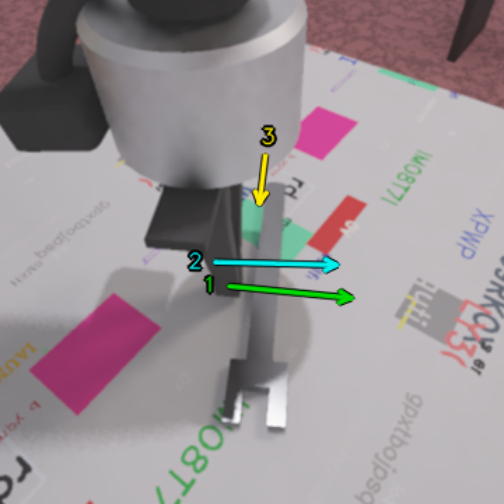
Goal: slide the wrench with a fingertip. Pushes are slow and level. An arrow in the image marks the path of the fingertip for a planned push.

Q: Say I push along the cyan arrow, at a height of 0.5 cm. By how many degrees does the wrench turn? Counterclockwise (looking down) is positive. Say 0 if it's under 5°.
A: -38
